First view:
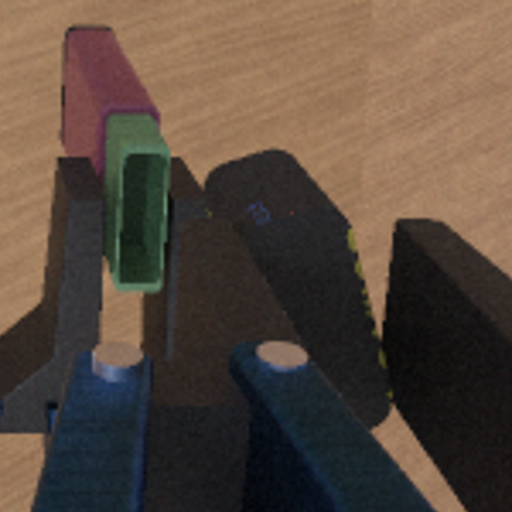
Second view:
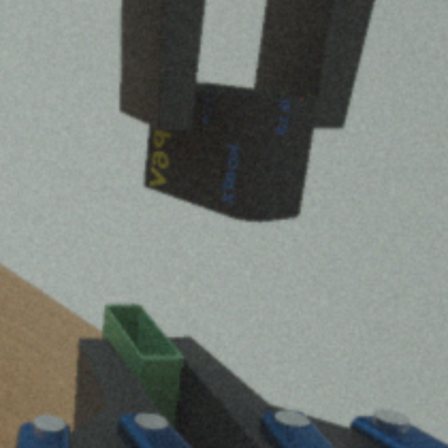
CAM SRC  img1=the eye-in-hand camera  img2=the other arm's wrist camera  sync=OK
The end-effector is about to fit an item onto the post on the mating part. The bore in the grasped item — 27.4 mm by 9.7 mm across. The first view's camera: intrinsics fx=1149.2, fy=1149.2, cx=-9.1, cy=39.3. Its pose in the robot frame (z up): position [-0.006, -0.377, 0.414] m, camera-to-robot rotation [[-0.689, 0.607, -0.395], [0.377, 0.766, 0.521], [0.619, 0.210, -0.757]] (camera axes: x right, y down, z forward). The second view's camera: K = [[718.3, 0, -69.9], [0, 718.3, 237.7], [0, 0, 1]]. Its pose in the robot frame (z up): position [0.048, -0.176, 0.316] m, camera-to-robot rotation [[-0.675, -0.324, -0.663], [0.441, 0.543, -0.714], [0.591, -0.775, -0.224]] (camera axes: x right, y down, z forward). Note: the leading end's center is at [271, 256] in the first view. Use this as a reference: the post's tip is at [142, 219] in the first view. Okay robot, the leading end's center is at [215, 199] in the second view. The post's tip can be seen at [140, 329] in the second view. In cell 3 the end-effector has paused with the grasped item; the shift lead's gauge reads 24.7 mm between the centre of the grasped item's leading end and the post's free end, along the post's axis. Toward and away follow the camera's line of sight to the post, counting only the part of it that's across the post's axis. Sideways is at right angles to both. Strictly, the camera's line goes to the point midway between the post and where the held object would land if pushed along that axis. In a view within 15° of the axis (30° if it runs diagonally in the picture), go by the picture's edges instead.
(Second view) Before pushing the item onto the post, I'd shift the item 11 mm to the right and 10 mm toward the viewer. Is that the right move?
No. That move goes the wrong way. Turn the item 19 degrees clockwise, as seen from its back end. Move the item 11 mm to the left and 10 mm toward the viewer. Then push it straight on.
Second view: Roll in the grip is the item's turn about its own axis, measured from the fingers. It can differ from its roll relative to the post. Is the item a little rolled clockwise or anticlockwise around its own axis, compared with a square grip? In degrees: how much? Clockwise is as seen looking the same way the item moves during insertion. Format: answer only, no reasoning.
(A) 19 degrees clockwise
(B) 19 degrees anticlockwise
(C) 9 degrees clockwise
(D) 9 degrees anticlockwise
B
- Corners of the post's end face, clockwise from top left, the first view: [121, 145], [170, 145], [161, 292], [114, 292]
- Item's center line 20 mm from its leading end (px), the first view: [316, 326]
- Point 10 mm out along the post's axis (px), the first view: [152, 245]
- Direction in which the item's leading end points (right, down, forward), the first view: [-0.04, -0.25, 0.97]
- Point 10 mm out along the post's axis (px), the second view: [145, 281]
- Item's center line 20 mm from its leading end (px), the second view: [228, 94]
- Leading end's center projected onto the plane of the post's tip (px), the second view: [200, 317]
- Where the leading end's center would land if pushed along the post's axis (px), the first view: [229, 190]
